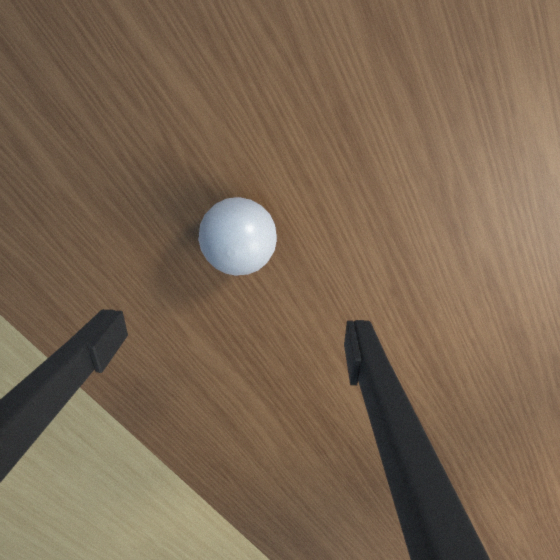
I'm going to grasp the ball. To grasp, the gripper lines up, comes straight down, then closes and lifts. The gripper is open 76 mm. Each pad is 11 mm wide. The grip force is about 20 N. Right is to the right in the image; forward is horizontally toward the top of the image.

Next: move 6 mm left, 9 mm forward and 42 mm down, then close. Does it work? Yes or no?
No

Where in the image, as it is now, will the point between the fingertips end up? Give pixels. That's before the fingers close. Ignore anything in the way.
[235, 253]

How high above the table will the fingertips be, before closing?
34 mm

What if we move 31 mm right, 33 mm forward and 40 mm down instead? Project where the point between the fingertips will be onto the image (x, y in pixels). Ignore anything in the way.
[324, 201]
